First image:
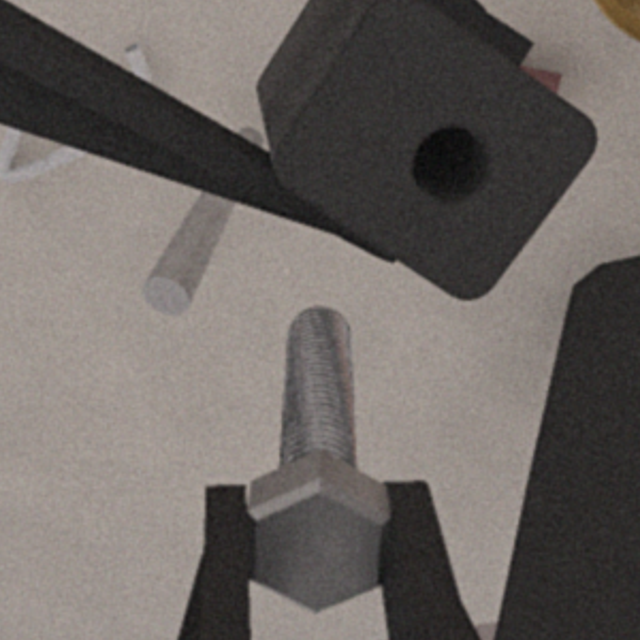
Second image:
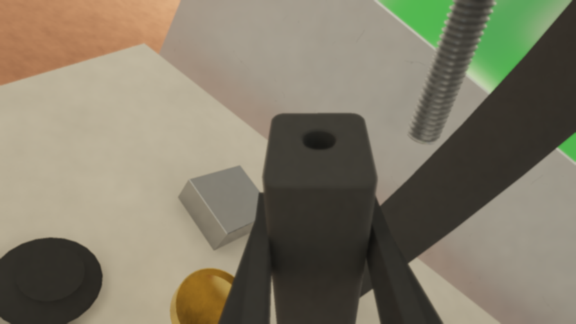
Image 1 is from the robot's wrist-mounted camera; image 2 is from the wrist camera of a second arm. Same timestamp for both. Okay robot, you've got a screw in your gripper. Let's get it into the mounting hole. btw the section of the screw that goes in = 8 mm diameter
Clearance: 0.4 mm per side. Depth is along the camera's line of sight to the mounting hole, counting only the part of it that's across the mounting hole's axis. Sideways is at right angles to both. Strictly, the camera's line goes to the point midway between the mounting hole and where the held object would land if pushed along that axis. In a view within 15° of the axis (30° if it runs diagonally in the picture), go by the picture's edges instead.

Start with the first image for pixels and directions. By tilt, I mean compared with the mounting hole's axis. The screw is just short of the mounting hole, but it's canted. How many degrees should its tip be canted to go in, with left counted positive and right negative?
+6°
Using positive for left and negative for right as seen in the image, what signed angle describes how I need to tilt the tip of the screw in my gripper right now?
6°
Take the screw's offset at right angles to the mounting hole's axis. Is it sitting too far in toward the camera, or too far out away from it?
Too far out away from it
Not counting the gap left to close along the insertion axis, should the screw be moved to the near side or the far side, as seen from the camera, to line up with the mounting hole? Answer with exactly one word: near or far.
near
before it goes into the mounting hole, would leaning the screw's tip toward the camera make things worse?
yes
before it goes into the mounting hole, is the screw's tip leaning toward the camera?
yes
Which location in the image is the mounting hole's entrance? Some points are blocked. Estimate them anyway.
x=450, y=165
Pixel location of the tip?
x=319, y=334
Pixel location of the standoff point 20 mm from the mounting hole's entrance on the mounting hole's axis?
x=483, y=198
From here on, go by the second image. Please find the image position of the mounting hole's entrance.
x=319, y=138
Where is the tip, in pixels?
x=422, y=136
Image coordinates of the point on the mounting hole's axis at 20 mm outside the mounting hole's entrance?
x=320, y=64
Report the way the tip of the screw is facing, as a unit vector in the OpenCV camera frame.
[-0.09, 0.78, 0.62]
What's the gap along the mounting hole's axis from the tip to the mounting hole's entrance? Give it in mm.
1.9 mm
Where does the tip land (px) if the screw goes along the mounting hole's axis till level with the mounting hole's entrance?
x=420, y=142
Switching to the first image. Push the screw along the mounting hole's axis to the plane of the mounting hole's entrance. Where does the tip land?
x=318, y=329
